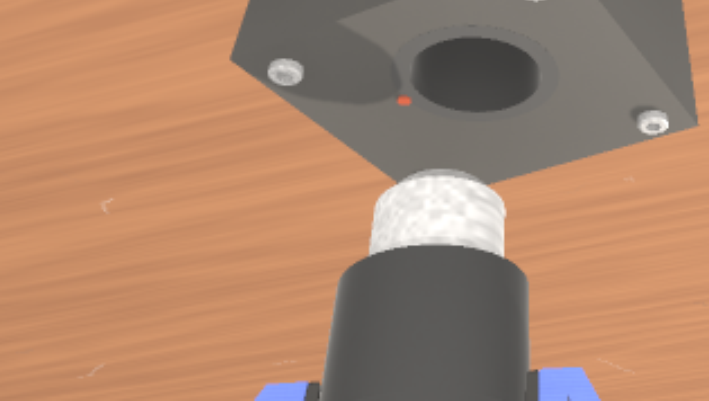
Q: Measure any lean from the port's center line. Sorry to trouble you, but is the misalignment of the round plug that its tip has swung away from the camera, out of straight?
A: Yes
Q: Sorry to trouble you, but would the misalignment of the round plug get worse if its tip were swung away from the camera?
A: Yes
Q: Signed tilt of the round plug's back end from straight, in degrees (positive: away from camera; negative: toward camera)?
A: -3°
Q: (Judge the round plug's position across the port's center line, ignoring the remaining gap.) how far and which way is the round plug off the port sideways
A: 3 mm left
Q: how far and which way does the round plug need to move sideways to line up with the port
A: 3 mm right
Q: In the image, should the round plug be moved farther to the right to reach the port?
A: Yes
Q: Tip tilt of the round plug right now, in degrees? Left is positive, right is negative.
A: +2°
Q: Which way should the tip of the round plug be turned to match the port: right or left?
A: Right
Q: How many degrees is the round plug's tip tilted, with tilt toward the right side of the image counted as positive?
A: -2°
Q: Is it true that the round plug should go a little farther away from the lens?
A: No
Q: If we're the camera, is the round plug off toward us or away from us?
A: away from us
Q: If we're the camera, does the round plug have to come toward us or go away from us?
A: toward us
